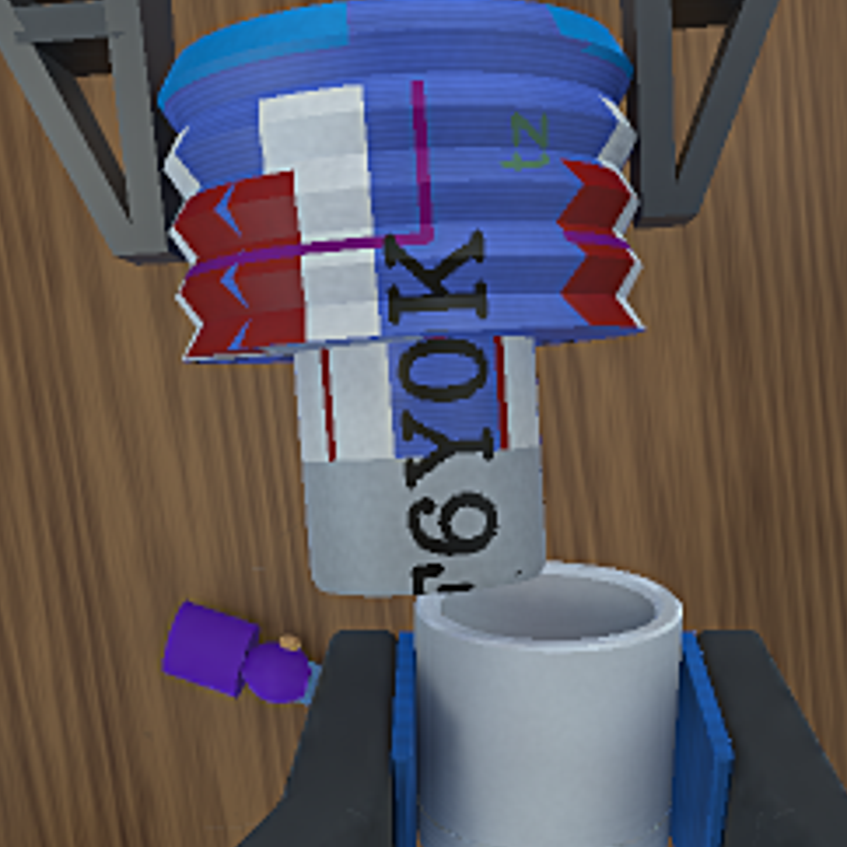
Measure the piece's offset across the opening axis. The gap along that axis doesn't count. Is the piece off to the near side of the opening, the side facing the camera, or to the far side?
near

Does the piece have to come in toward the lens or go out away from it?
out

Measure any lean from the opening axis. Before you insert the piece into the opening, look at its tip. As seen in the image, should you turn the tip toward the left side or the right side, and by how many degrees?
The left side, 4 degrees

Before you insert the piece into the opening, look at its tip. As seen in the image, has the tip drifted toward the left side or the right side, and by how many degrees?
The right side, 4 degrees

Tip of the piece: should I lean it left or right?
Left.

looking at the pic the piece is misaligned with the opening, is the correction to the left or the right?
to the right

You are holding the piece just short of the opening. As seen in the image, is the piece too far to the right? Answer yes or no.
No

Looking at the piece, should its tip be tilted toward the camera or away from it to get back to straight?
away
